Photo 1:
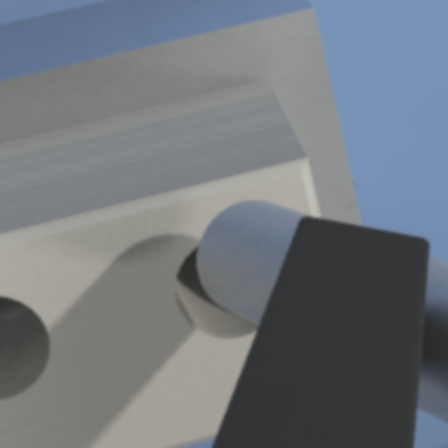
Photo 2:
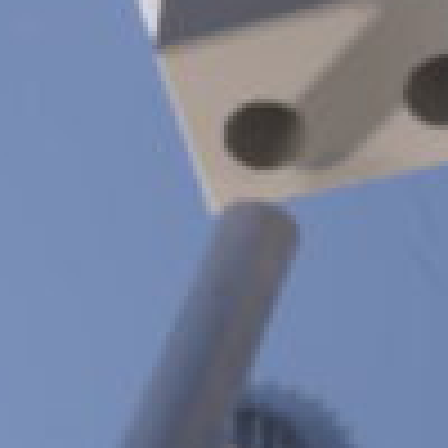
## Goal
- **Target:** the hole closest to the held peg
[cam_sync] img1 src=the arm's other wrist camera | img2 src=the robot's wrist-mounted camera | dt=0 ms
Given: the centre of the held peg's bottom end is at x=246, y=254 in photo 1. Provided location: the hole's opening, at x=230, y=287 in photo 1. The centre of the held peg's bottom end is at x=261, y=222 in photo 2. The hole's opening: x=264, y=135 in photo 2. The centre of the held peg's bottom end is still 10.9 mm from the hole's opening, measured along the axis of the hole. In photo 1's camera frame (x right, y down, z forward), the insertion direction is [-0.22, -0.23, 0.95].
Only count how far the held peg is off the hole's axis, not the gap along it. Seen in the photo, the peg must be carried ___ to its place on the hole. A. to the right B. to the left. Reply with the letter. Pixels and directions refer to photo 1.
B

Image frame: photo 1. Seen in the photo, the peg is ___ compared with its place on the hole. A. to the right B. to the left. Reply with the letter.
A

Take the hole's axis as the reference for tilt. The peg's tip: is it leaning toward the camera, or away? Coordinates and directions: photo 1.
away

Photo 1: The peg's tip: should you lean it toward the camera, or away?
toward

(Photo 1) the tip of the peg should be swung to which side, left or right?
right

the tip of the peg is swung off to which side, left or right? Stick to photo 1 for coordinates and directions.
left

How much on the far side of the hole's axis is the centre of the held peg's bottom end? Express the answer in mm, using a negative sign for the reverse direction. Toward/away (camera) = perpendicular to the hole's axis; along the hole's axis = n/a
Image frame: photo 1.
-7

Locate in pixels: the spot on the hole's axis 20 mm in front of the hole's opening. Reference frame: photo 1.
x=250, y=358

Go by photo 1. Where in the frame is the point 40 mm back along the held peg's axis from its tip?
x=428, y=332

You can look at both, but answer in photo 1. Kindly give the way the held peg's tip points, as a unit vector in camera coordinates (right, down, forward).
[-0.46, -0.07, 0.88]

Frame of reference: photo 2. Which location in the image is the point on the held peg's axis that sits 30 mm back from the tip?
x=197, y=382

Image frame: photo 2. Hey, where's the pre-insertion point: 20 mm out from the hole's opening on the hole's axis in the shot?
x=262, y=215

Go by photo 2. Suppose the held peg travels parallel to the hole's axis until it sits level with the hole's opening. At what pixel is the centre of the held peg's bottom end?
x=262, y=179

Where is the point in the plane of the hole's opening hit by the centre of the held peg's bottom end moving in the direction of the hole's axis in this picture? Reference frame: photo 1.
x=235, y=221
